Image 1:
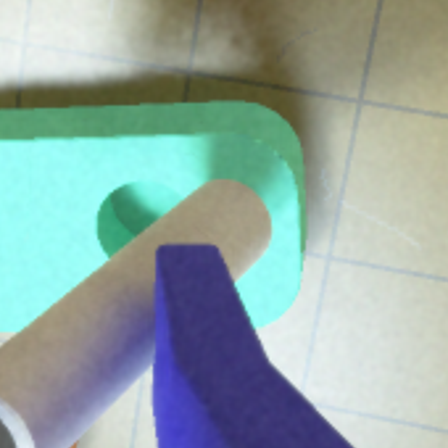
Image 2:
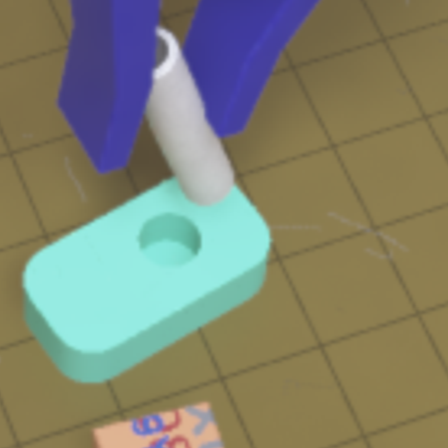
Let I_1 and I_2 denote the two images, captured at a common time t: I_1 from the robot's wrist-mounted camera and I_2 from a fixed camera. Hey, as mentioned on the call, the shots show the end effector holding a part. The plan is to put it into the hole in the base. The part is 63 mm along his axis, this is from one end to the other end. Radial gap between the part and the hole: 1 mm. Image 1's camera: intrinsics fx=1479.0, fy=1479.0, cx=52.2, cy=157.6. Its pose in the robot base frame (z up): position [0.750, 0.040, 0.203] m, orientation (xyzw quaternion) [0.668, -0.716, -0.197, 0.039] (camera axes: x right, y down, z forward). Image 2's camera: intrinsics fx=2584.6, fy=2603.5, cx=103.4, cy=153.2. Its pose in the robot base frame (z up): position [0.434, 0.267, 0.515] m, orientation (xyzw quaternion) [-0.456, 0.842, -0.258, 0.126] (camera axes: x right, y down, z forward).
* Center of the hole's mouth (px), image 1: (146, 228)
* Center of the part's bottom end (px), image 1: (228, 223)
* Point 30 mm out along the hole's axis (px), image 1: (108, 323)
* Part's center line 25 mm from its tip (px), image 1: (147, 295)
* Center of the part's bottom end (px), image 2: (207, 181)
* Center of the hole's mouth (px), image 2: (170, 239)
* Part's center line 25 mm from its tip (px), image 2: (185, 133)
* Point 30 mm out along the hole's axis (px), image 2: (176, 167)
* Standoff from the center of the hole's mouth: 8.7 mm
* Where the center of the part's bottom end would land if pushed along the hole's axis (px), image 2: (205, 201)
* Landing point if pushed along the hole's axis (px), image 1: (234, 199)
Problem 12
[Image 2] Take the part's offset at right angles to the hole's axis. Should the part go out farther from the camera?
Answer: No
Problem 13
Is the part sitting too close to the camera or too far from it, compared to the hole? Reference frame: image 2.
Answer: Too far
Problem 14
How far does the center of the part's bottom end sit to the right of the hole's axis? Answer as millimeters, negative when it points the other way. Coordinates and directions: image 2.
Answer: +7.1
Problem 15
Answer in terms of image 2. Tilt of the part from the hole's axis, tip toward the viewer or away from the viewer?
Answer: Away
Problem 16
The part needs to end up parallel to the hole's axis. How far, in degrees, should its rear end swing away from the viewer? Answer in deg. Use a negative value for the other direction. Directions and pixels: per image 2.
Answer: +9
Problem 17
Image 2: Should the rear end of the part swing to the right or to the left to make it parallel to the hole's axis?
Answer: Right
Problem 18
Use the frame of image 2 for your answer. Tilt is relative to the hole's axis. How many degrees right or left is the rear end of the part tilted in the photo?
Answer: 14° left.
